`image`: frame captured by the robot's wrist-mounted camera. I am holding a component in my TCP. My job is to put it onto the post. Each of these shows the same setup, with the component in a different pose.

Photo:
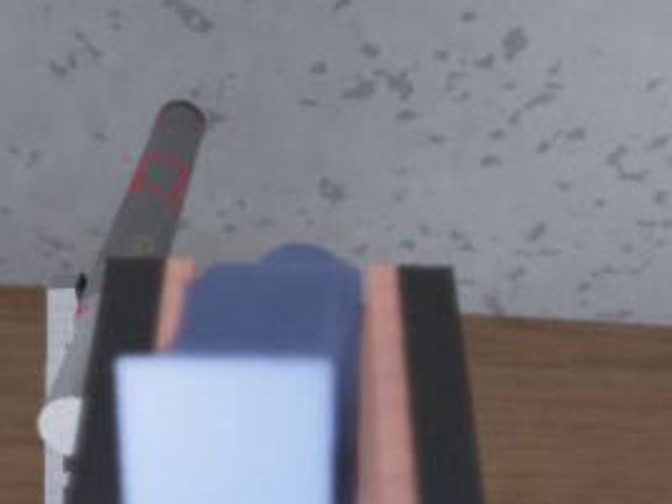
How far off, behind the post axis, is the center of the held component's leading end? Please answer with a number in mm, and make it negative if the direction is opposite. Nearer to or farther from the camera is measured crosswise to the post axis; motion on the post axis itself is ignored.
-25.8
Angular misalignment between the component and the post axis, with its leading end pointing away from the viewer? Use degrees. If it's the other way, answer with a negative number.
13
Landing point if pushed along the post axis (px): (301, 279)

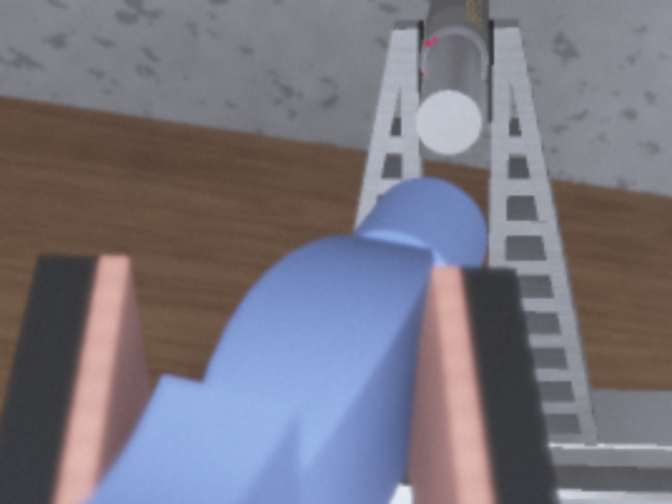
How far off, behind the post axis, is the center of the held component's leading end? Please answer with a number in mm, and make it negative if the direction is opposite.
0.9
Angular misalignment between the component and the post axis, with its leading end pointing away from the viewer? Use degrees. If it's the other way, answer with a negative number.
0
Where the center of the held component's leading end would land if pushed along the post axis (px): (440, 128)

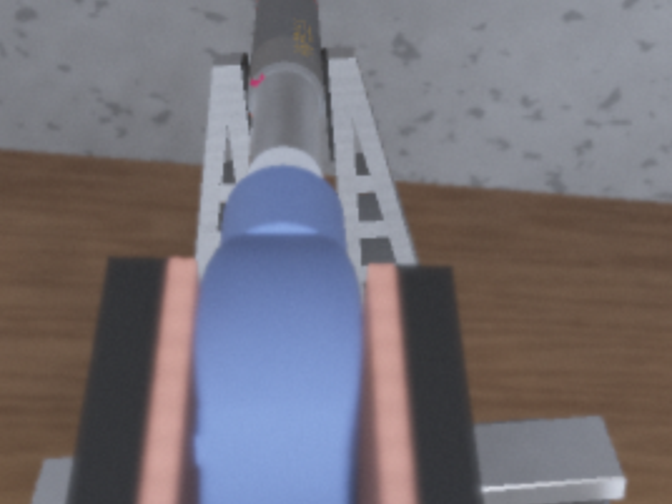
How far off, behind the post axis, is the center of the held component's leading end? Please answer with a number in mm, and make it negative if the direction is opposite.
0.0
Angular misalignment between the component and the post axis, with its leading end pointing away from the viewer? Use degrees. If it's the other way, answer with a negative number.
0
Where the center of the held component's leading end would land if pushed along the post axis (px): (284, 182)

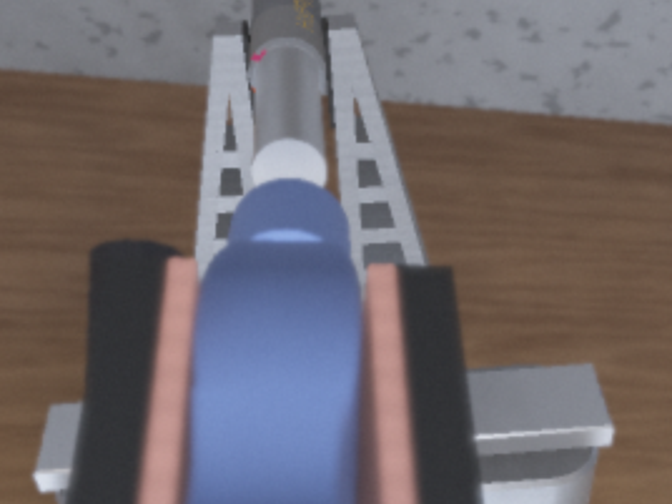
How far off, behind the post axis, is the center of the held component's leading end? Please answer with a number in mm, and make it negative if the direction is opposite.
0.0
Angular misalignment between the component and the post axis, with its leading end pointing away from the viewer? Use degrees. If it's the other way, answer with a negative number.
9
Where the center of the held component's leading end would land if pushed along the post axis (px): (289, 172)

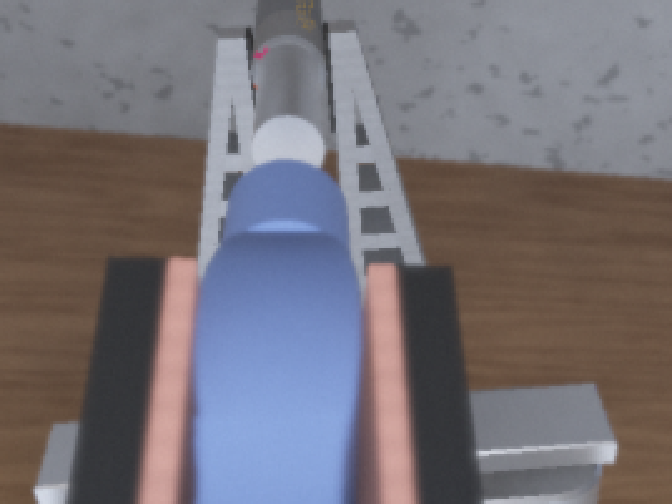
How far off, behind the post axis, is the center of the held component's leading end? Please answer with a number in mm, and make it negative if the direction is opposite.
0.0
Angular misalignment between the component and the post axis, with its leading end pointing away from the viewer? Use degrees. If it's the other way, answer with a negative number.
0
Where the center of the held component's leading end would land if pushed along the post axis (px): (288, 150)

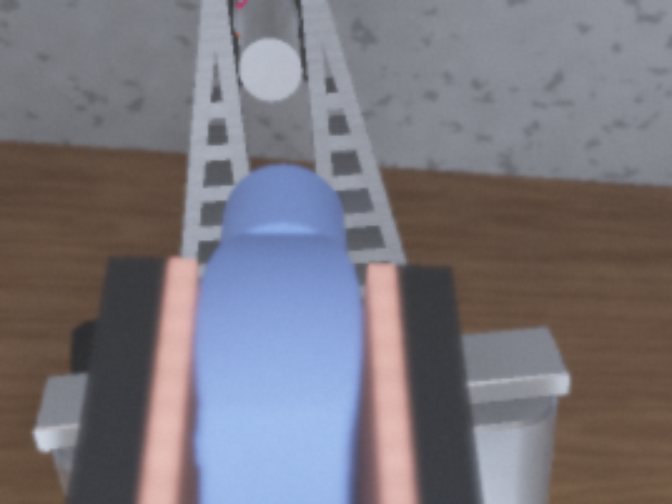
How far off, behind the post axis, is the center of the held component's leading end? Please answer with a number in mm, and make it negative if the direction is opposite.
3.7
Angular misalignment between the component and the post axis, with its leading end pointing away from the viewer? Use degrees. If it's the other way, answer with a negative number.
-2
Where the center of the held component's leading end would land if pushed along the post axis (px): (273, 96)
